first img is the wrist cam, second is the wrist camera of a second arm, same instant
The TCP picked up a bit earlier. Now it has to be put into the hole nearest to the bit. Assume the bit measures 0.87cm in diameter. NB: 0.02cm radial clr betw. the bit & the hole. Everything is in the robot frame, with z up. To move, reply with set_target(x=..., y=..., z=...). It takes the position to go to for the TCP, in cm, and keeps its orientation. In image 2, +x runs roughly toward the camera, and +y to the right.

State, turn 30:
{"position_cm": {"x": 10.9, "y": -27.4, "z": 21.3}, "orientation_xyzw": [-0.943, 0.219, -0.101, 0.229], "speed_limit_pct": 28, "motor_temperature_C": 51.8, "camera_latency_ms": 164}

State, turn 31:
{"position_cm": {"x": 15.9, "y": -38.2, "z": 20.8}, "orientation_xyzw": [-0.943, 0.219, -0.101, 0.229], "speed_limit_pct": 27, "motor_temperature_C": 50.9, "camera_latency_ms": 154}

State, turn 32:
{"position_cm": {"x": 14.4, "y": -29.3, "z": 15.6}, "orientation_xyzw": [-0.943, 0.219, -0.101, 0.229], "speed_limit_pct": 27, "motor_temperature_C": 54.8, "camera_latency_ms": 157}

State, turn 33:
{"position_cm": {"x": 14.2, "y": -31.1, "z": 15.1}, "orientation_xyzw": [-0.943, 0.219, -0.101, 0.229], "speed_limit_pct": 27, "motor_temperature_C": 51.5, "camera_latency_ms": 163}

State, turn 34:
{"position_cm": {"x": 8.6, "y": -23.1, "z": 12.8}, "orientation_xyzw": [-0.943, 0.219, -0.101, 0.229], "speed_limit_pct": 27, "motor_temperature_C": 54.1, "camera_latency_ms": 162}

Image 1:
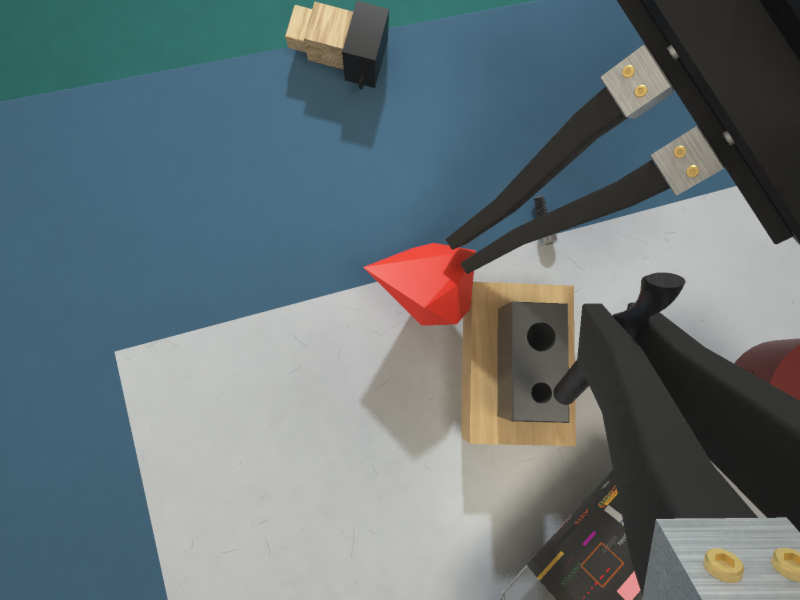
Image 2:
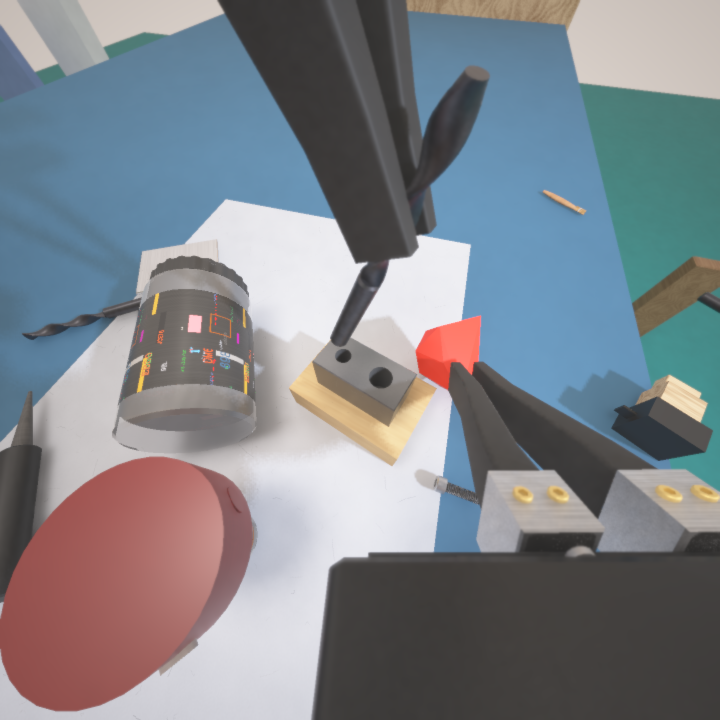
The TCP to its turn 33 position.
set_target(x=14.2, y=-31.1, z=15.1)
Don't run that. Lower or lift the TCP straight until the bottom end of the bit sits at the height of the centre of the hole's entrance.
set_target(x=8.6, y=-23.1, z=10.9)
